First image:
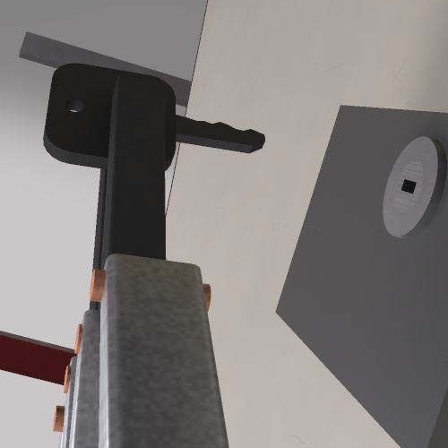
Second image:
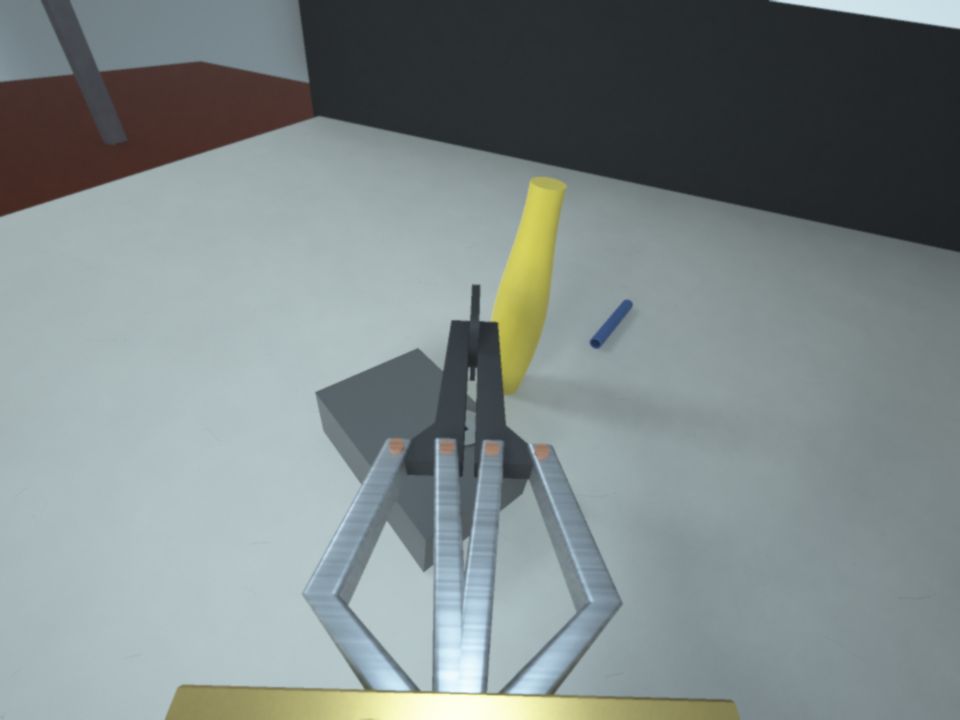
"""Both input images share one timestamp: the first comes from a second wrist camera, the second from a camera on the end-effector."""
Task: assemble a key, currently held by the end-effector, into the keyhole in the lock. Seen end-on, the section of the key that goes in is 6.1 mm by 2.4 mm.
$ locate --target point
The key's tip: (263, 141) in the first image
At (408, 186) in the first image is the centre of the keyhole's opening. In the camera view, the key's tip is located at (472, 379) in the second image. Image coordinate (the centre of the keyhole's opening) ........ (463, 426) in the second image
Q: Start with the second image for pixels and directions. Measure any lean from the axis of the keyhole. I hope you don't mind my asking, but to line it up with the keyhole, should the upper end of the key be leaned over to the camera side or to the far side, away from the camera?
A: Far side

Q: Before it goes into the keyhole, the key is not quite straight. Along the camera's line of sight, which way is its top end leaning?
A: Toward the camera

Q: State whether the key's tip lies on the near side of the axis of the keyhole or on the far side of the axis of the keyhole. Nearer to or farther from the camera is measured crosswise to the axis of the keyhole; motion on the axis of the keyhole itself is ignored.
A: Near side

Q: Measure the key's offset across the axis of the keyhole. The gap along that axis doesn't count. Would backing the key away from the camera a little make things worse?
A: No

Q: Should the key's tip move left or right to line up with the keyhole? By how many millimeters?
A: Left, 1 mm

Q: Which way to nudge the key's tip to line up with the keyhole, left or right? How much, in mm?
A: Left, 1 mm

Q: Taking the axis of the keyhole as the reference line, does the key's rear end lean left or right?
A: Left

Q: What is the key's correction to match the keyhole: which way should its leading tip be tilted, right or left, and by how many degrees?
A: Left, 4 degrees

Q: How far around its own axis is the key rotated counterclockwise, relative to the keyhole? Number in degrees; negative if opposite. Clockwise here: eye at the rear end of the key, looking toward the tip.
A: -42

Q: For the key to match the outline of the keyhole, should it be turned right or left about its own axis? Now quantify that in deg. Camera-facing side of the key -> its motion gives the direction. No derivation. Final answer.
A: Right, 42°
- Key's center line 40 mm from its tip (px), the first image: (79, 111)
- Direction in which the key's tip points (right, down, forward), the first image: [0.98, 0.15, 0.14]
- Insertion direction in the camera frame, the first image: [0.95, 0.27, 0.12]
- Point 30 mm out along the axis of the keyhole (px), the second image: (468, 385)
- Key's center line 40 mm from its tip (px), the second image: (475, 313)
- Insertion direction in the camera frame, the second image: [-0.12, 0.74, 0.66]
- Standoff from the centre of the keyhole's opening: 35 mm
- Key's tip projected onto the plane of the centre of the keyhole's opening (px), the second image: (465, 427)
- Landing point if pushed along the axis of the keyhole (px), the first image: (411, 185)

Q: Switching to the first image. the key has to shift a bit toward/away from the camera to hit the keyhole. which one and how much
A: away, 1 mm

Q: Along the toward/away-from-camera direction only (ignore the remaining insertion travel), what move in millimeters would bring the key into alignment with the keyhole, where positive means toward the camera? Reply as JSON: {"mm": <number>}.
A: {"mm": -1}

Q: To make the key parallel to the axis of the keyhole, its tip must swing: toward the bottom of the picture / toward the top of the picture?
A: Down

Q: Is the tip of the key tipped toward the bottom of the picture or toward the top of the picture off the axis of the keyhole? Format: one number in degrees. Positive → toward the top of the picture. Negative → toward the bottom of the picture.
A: 7
